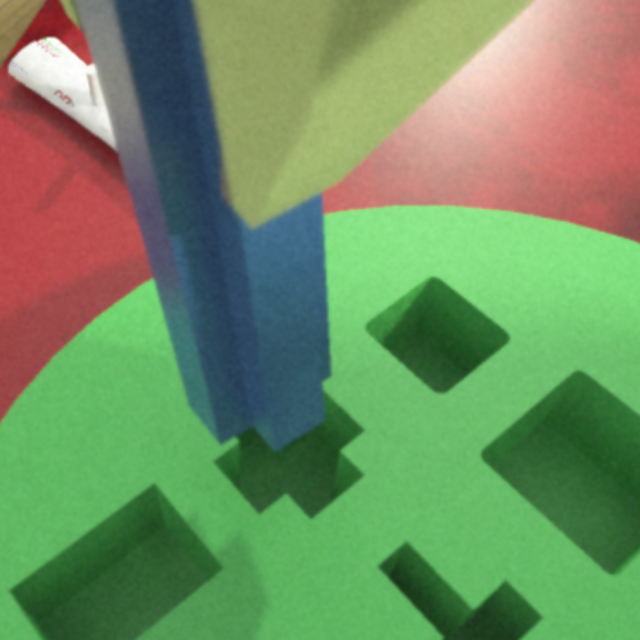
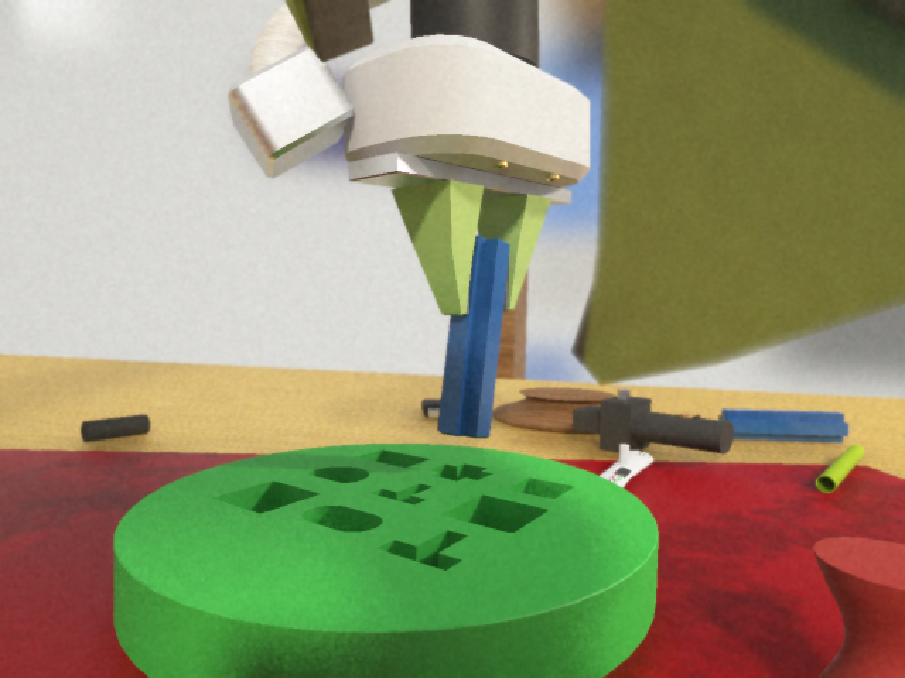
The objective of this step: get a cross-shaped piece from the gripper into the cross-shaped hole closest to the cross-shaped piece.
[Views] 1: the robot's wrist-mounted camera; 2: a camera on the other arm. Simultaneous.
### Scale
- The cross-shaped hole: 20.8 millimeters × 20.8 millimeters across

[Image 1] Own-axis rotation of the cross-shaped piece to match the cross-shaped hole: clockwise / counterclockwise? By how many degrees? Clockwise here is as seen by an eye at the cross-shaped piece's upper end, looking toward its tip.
Counterclockwise, 5 deg
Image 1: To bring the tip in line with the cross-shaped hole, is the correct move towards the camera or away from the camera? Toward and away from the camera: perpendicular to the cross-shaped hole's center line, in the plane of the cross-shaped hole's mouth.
Towards
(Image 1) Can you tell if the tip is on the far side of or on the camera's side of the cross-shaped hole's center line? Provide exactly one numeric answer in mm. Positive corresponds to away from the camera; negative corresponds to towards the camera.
1.5
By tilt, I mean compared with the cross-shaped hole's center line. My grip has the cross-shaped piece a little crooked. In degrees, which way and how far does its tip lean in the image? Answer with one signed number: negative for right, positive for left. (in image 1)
-7°
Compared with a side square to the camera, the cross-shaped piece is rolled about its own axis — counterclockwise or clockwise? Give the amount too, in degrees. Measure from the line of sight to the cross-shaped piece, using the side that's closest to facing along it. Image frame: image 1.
Counterclockwise, 28 deg
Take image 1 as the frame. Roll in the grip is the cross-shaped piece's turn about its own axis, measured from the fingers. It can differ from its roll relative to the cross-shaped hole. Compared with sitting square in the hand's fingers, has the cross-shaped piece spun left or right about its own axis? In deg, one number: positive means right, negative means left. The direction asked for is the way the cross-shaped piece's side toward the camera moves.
0
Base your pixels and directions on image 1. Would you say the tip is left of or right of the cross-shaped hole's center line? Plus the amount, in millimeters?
Left, 4.5 mm
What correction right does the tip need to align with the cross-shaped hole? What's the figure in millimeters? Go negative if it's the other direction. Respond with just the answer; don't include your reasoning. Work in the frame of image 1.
4.5
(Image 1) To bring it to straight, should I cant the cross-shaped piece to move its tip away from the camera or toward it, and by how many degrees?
Tip away from the camera, 7°
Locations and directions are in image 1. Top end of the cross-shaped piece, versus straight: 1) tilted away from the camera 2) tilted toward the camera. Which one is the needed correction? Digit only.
2
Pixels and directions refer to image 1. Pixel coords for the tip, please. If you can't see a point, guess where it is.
(260, 394)
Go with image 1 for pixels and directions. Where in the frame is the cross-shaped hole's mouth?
(289, 445)
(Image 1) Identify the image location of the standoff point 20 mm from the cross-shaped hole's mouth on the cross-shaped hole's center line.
(295, 377)
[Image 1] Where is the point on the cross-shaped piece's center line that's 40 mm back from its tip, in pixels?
(222, 158)
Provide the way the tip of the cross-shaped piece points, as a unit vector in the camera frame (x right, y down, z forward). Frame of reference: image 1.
[0.16, 0.66, 0.74]
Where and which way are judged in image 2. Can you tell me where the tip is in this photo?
(462, 435)
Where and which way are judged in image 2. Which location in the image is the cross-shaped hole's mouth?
(460, 471)
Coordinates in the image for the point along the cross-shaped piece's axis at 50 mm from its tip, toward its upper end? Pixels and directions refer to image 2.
(477, 301)
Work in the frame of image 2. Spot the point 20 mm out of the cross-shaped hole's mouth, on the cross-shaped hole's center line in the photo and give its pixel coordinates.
(462, 416)
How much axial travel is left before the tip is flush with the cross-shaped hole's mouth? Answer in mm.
12.2 mm
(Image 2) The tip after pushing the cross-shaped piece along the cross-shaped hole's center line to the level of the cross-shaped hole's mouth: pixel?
(462, 468)
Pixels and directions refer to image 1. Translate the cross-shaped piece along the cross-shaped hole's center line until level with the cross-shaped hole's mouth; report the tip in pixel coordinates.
(259, 434)
